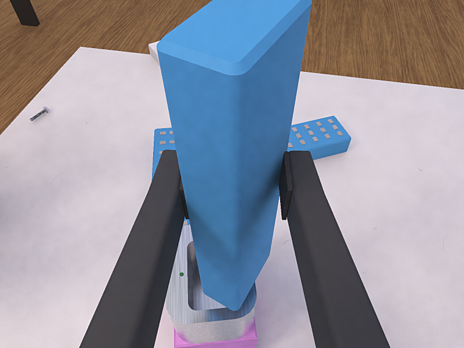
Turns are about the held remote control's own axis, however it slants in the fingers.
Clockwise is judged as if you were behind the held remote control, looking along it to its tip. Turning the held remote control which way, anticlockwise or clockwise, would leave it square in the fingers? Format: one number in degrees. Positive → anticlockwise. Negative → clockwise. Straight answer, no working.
29
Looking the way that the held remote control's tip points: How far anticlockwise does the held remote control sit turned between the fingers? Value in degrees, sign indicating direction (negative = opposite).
-29
